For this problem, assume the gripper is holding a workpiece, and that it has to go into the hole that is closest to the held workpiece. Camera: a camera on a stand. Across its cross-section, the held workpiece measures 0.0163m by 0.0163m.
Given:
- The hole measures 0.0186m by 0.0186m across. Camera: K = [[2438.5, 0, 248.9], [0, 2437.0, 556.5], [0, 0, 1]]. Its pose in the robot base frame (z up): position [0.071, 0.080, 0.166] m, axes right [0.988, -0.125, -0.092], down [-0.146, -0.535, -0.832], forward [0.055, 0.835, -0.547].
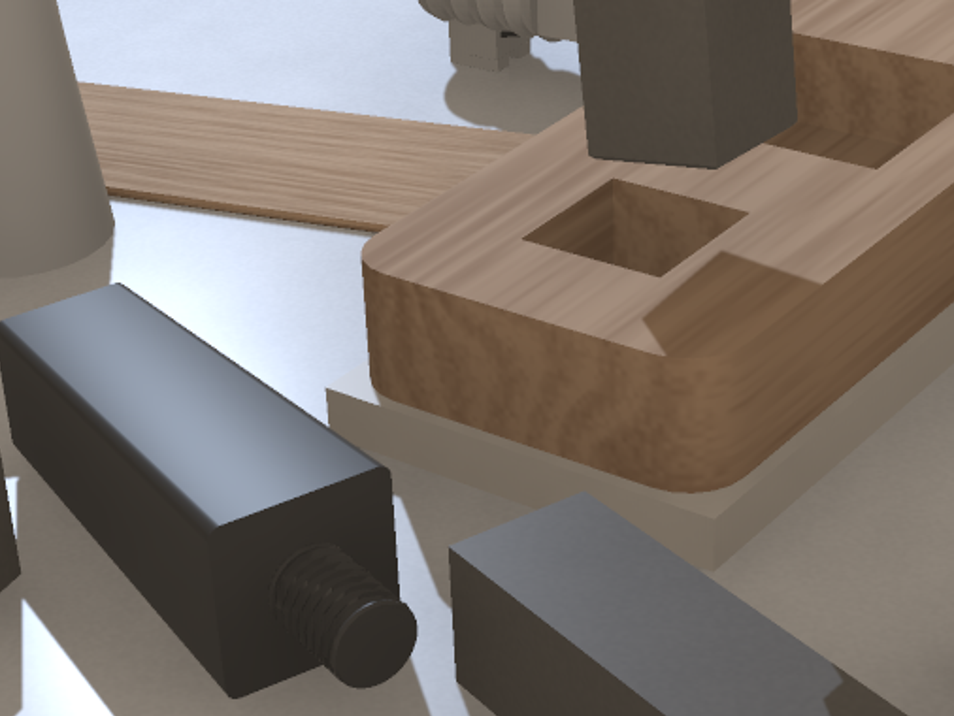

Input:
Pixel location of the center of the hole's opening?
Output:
[635, 225]

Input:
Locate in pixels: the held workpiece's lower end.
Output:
[693, 142]

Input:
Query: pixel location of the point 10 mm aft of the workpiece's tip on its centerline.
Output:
[686, 53]

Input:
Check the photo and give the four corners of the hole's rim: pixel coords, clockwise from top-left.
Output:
[520, 239], [612, 178], [750, 212], [660, 277]

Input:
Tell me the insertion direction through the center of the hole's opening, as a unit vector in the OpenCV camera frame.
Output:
[0.09, 0.83, 0.55]

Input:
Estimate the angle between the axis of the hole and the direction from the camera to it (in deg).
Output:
64

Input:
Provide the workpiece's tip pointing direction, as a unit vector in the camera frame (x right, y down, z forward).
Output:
[0.15, 0.89, 0.42]

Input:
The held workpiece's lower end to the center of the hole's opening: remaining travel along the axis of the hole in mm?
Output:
11.3 mm

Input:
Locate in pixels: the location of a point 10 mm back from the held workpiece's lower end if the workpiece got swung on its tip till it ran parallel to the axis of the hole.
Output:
[694, 56]

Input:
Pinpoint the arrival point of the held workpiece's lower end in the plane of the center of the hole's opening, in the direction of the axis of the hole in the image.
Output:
[692, 236]

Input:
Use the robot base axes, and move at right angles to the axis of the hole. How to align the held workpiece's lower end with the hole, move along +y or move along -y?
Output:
+y

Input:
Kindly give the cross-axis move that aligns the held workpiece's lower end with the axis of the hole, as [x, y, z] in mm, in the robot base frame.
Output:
[-5.3, 4.6, 0.0]

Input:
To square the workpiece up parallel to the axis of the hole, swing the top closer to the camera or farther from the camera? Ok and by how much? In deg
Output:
7 degrees closer

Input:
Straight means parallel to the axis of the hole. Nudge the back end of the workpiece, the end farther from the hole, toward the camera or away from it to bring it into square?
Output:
Toward the camera

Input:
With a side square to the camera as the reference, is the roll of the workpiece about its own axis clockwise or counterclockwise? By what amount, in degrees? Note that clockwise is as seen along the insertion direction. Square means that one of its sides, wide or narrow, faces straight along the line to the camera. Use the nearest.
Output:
34 degrees clockwise

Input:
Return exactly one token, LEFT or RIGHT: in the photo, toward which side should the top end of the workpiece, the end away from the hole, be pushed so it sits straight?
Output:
RIGHT

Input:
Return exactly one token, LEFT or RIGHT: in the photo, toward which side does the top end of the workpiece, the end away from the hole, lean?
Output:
LEFT

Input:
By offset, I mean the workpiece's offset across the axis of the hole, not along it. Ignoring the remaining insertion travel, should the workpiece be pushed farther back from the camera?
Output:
Yes.

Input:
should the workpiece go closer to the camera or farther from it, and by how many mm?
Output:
farther from the camera, 3.0 mm

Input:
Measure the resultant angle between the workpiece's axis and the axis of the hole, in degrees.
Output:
9
